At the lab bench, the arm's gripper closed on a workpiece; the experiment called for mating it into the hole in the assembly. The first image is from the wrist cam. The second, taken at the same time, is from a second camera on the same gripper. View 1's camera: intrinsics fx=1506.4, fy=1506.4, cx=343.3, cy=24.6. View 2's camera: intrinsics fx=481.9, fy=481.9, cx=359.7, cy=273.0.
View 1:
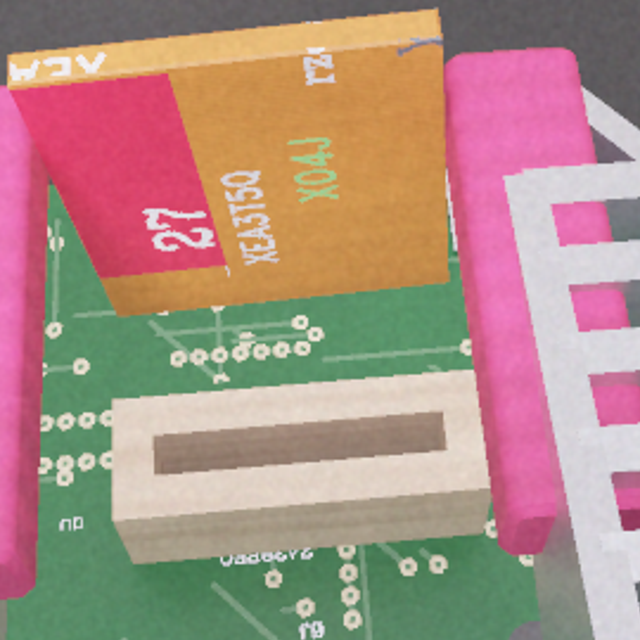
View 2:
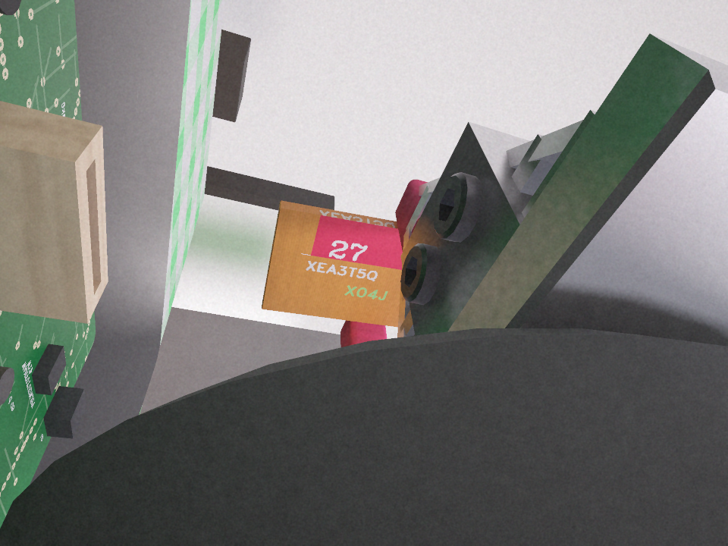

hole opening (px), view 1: (299,442)
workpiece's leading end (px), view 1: (282,287)
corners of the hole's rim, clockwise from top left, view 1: (153,435), (442,410), (447,450), (153,475)
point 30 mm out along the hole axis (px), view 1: (283,300)
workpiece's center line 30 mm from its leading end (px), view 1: (228,64)
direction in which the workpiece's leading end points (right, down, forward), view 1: [0.07, 0.56, 0.83]
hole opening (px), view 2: (94,232)
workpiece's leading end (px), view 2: (269,259)
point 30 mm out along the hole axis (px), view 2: (280,268)
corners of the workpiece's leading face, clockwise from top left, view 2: (280,200), (279,207), (261,309), (262,301)
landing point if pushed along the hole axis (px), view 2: (98,225)
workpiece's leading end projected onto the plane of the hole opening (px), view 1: (297,421)
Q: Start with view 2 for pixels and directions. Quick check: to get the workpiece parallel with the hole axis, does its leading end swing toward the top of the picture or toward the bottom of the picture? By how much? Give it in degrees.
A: up, 2°
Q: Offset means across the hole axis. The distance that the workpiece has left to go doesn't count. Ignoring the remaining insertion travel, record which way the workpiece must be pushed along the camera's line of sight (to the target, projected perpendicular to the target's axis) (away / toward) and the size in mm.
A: Toward, 1.4 mm
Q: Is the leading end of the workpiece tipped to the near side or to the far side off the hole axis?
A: far side
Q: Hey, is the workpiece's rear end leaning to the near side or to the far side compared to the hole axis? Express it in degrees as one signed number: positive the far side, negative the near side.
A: -2
